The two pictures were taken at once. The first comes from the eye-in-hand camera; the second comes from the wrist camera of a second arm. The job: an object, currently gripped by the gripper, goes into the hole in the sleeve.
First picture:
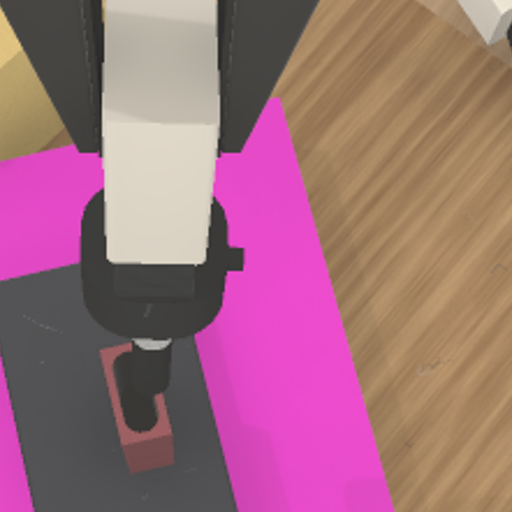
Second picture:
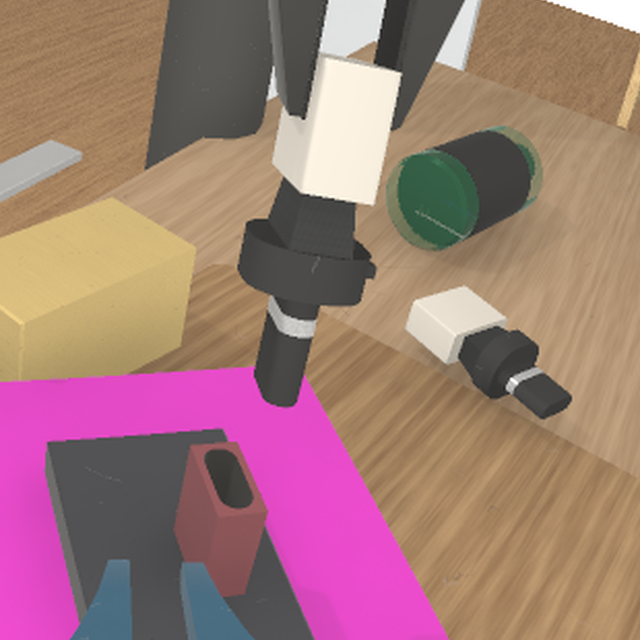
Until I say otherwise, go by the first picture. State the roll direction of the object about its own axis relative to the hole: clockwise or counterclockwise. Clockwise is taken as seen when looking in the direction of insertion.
clockwise

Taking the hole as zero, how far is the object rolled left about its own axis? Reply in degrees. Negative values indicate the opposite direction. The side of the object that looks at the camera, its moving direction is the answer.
13

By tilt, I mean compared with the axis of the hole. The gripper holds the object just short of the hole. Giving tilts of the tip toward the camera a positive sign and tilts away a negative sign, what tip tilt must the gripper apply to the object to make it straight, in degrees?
-15°

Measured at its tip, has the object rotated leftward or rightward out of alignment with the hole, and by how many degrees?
Leftward, 6°

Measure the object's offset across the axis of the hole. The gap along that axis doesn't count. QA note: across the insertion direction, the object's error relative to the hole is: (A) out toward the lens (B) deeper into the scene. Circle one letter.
A

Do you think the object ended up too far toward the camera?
Yes
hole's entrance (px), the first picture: [135, 391]
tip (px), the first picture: [150, 357]
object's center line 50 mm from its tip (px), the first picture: [157, 152]
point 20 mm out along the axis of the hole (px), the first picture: [129, 361]
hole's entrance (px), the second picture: [228, 477]
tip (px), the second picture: [274, 389]
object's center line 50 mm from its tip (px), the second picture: [325, 152]
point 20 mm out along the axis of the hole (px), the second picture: [243, 411]
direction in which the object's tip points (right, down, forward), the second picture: [-0.16, 0.95, 0.28]
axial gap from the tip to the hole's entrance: 28.3 mm
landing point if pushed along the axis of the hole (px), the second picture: [249, 485]
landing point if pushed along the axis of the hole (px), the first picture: [156, 400]
